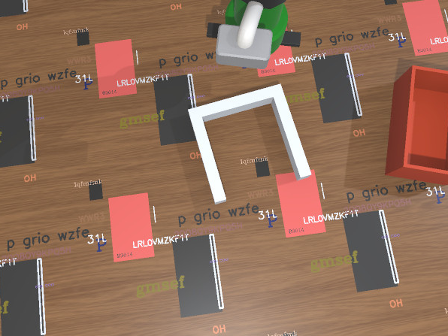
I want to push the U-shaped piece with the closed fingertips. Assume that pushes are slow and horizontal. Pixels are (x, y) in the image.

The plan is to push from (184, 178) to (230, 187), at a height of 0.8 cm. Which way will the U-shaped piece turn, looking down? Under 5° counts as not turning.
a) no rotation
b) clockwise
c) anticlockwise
c
